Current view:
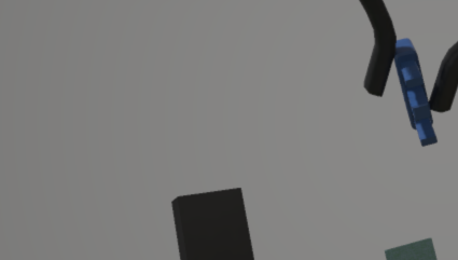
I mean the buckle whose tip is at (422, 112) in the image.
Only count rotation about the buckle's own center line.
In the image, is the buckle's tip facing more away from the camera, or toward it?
toward
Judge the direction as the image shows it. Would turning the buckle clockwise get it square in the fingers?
yes
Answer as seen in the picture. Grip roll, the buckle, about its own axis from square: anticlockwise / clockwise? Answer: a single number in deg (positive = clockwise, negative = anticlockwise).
-30
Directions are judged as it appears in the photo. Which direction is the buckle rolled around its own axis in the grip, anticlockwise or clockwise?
anticlockwise
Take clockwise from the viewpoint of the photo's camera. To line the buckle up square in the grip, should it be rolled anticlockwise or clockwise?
clockwise
